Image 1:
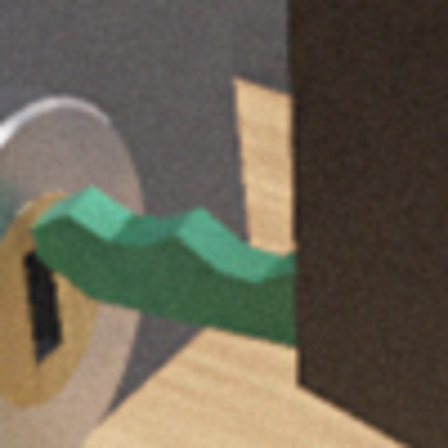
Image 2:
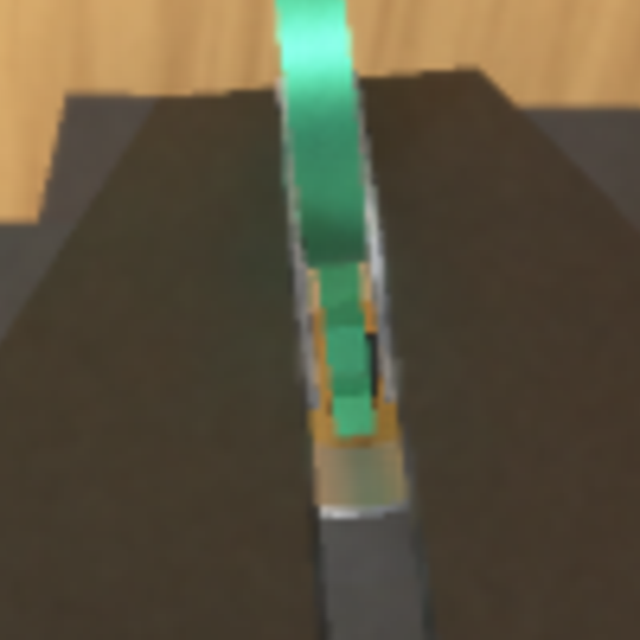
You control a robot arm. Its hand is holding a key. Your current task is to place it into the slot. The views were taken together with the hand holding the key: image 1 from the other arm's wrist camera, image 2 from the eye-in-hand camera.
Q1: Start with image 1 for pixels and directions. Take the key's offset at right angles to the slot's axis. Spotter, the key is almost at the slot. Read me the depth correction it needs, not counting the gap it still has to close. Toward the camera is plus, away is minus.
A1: -3.3 mm

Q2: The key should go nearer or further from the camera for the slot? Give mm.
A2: Further, 3.3 mm.

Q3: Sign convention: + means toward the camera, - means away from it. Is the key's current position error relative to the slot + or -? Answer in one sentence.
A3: The error is +.

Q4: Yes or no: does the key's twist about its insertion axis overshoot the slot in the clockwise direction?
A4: No

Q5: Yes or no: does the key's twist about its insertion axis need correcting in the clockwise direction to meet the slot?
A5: Yes

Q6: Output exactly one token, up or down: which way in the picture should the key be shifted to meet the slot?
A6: down

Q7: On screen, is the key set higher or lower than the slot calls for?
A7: higher

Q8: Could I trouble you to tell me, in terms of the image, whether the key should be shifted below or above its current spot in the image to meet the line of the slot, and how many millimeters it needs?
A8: Below, 4.1 mm
